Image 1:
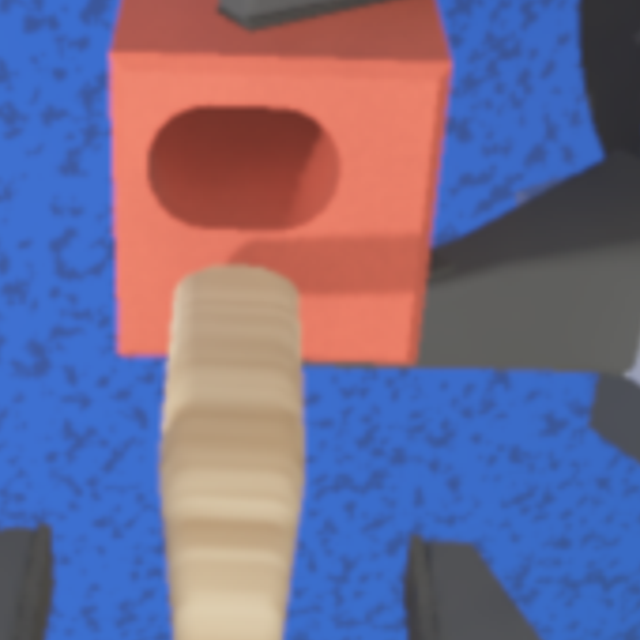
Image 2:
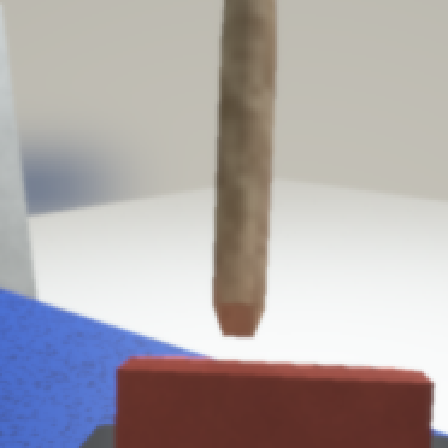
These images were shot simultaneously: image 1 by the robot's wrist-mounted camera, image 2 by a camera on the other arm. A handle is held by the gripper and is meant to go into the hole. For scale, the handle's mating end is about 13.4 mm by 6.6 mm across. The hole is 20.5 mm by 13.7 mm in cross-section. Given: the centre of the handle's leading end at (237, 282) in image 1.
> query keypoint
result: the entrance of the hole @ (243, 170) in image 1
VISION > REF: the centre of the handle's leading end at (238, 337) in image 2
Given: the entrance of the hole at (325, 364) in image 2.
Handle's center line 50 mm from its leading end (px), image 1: (229, 569)
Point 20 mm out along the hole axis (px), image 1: (241, 258)
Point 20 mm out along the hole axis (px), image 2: (333, 205)
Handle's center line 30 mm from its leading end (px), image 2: (247, 95)
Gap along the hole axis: 3 mm
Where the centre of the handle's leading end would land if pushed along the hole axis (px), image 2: (237, 360)
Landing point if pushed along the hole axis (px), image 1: (237, 269)
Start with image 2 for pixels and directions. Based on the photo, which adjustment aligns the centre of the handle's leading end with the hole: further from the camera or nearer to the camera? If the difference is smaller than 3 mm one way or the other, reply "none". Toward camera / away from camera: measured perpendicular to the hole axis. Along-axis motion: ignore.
none
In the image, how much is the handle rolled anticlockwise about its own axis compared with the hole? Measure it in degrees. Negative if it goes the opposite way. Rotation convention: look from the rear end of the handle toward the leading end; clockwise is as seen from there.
-1
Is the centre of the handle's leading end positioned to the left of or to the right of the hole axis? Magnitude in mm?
Left, 11 mm
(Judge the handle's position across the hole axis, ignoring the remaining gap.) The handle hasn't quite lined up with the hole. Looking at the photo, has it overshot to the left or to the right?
It has overshot to the left.
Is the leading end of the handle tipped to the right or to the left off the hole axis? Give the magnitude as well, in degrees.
0 degrees
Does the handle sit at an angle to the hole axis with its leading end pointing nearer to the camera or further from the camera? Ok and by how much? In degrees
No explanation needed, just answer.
0 degrees
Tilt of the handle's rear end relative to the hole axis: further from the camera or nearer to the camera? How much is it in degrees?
0 degrees
